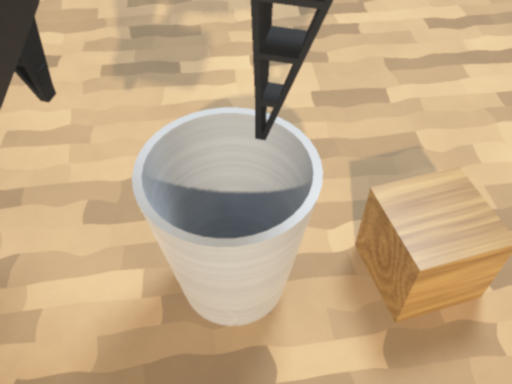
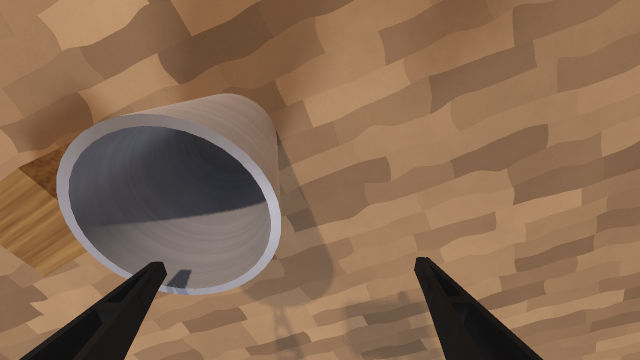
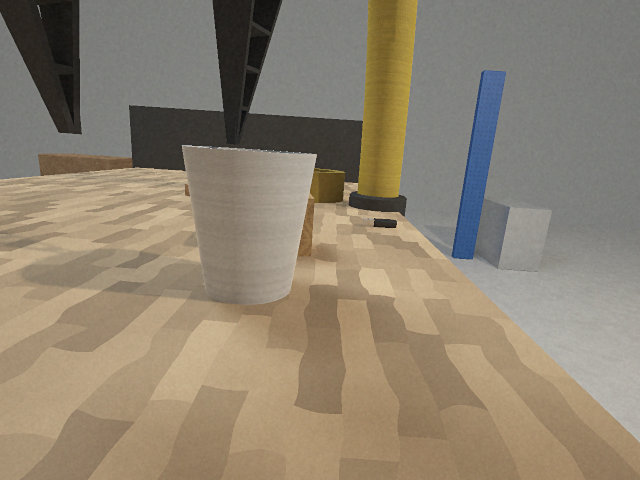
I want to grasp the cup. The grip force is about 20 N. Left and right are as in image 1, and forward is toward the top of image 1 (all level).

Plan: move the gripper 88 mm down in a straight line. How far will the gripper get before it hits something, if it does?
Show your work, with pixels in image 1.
Path of the gripper's tip: [151, 115] to [176, 239]
Height above the table: 83 mm to -5 mm
After 31 mm, a finger hits the cup at [292, 132].
Answer: About 31 mm
